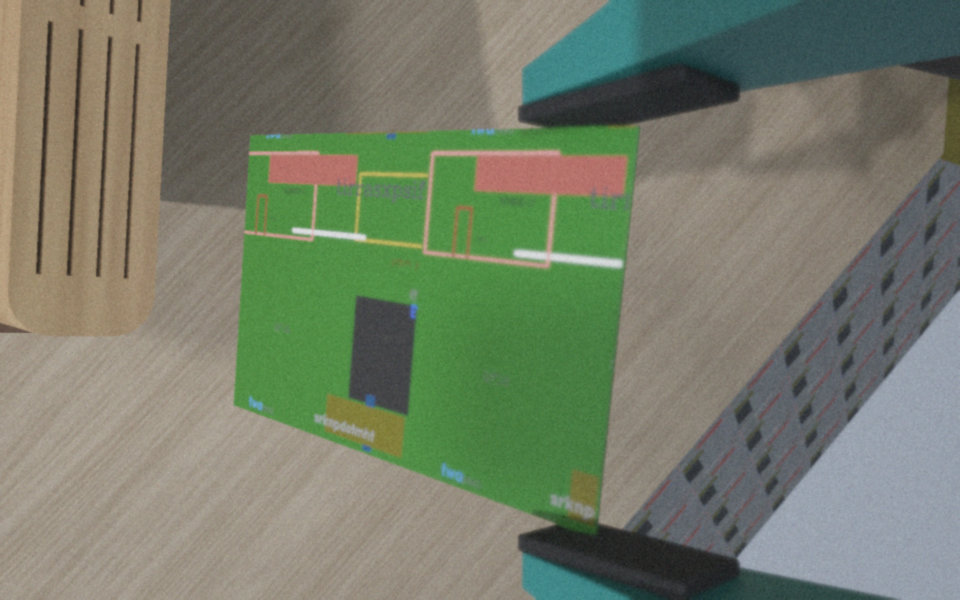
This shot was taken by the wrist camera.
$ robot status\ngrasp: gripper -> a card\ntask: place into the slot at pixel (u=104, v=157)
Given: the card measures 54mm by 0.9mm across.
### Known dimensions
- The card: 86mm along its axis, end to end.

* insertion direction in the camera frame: [-0.71, -0.07, 0.70]
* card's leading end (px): (243, 272)
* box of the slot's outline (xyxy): [96, 40, 113, 272]
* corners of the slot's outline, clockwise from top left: (107, 40), (113, 42), (101, 272), (96, 272)
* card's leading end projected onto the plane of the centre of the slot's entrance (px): (151, 264)
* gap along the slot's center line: 44 mm
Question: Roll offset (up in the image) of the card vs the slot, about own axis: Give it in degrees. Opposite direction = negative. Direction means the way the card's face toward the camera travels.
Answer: -1
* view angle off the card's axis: 33 degrees
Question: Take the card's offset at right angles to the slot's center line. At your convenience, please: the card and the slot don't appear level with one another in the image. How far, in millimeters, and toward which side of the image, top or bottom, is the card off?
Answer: Toward the bottom, 25 mm
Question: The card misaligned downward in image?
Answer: Yes
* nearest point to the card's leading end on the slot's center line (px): (191, 143)
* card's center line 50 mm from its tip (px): (420, 302)
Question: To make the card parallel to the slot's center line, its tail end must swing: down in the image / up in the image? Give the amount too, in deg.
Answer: up, 4 degrees
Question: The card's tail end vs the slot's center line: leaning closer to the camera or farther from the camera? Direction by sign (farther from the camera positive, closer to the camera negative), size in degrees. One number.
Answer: 4
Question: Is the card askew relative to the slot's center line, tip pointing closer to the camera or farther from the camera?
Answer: closer
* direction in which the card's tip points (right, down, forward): [-0.76, -0.13, 0.64]
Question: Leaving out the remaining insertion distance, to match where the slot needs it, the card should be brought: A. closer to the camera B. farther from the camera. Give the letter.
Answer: A
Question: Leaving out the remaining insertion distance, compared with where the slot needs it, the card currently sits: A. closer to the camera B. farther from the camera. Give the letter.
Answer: B
